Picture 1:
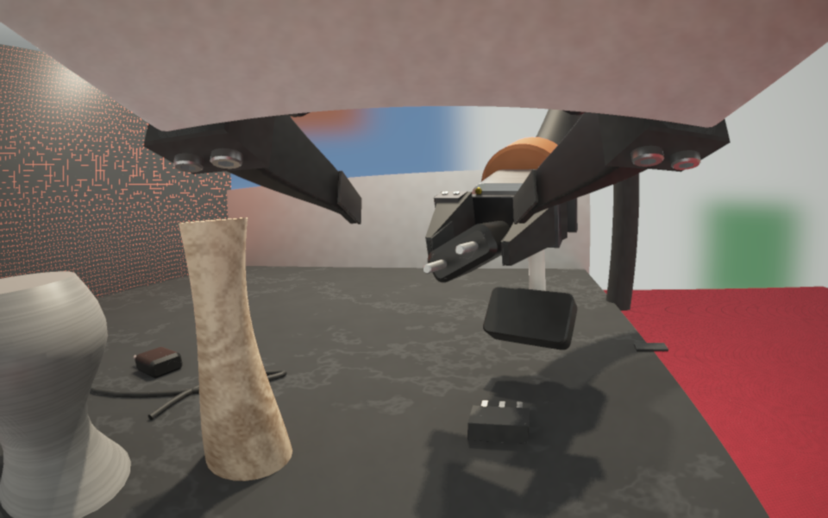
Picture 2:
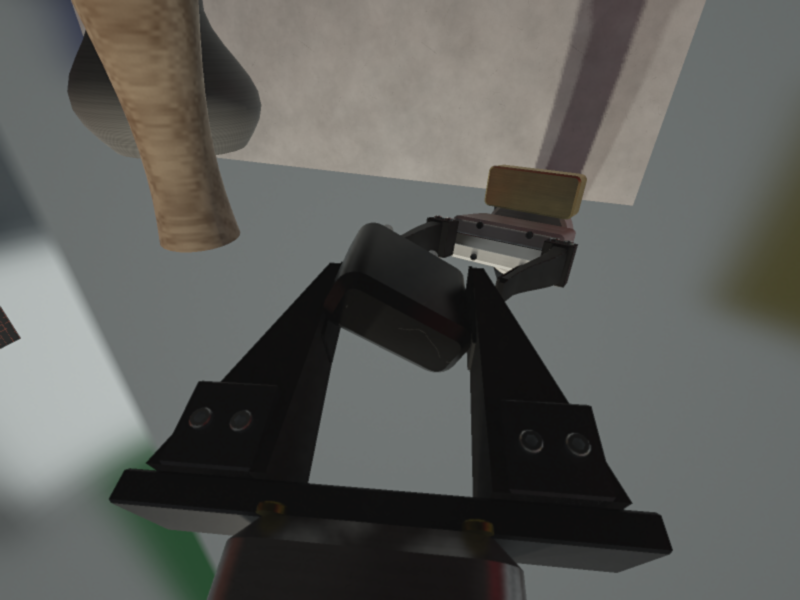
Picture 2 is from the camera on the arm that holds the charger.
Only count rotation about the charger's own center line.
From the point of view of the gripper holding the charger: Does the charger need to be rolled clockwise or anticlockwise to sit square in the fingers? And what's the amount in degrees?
31° anticlockwise
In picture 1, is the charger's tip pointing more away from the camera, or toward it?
toward
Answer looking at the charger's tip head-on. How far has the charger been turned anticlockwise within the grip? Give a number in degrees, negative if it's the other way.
31
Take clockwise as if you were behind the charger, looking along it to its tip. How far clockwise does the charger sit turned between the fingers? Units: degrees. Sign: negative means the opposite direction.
31
